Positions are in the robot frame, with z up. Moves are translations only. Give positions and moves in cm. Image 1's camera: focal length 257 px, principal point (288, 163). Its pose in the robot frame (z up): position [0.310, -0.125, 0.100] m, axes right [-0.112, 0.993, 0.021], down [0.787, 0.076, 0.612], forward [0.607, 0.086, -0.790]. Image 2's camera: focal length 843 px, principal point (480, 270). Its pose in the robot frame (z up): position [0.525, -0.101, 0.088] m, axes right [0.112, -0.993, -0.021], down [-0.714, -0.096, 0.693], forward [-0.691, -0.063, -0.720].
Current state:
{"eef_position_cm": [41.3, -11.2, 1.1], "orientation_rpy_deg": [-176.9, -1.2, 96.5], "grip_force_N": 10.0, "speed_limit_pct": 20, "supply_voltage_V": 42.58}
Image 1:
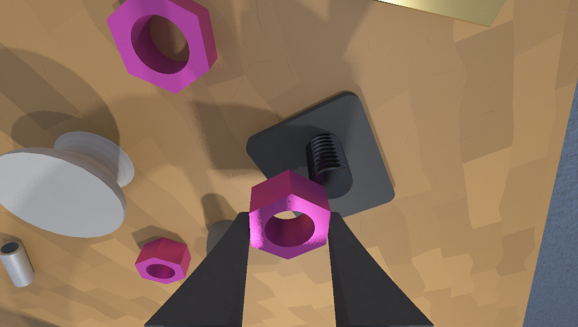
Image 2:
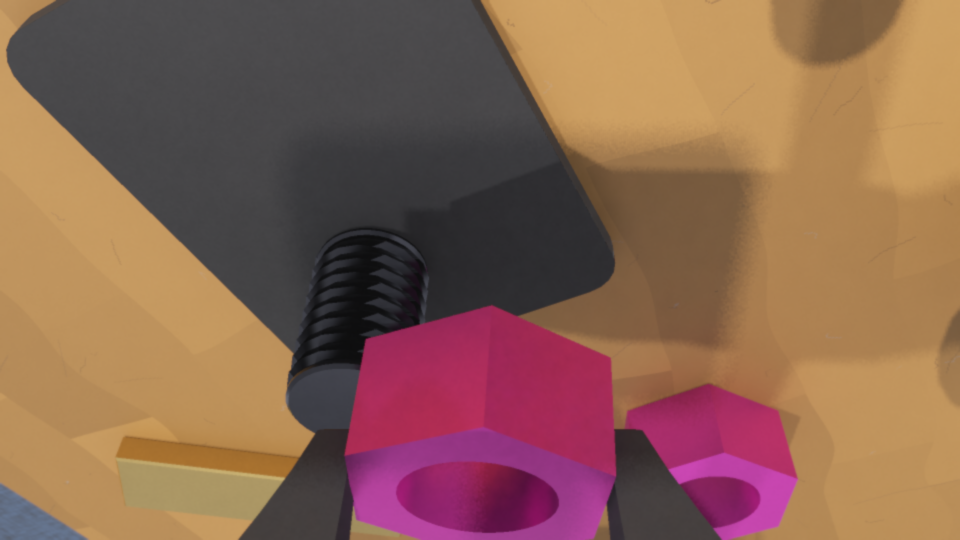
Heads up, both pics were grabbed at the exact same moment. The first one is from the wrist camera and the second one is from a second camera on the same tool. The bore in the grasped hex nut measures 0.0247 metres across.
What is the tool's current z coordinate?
1.1 cm

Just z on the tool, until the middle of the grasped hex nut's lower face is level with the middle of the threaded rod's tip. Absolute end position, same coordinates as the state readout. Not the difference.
[41.3, -11.2, 0.8]
